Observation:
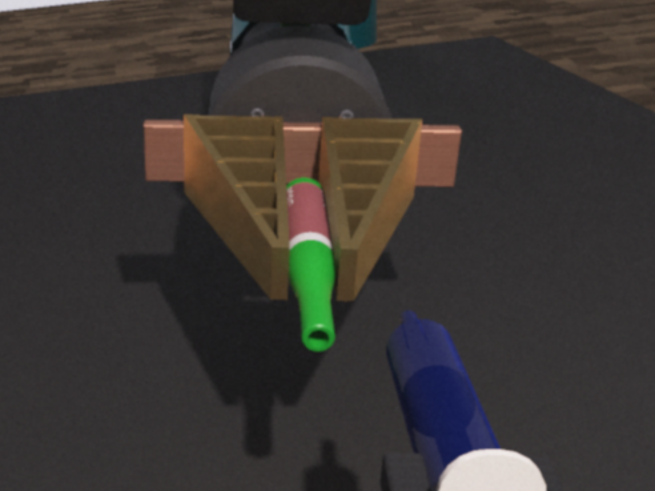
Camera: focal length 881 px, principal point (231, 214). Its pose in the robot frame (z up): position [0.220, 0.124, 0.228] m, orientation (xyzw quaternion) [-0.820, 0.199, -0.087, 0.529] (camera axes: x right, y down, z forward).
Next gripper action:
Tilt the held object's back end 8 degrees away from the viewer, pivoting on its tip. Shift the held object 24.3 mm to the left and 2.3 mm away from the viewer. Then push it straight in.

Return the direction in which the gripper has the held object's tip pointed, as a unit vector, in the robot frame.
[0.44, 0.89, -0.12]

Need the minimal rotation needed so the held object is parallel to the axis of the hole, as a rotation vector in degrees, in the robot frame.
[8, -4, 0]

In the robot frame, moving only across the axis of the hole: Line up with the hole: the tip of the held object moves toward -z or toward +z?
-z

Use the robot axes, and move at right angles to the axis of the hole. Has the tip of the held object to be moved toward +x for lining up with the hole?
no
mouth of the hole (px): (318, 338)
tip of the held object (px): (408, 317)
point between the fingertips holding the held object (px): (464, 470)
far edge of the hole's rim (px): (320, 347)
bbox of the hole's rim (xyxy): [307, 330, 329, 347]
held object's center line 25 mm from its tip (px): (424, 363)
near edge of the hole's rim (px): (316, 330)
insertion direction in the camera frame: [0.03, -0.46, 0.89]
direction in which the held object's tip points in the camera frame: [0.03, -0.32, 0.95]
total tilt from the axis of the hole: 8 degrees
